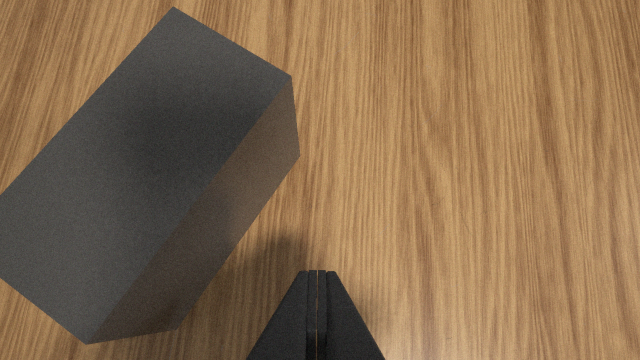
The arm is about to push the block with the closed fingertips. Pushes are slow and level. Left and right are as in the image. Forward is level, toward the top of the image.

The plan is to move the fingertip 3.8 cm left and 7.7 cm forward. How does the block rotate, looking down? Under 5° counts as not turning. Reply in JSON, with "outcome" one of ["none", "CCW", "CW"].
{"outcome": "CCW"}

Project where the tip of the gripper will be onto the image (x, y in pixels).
[210, 59]

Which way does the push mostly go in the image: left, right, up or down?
up

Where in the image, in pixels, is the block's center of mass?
[175, 187]
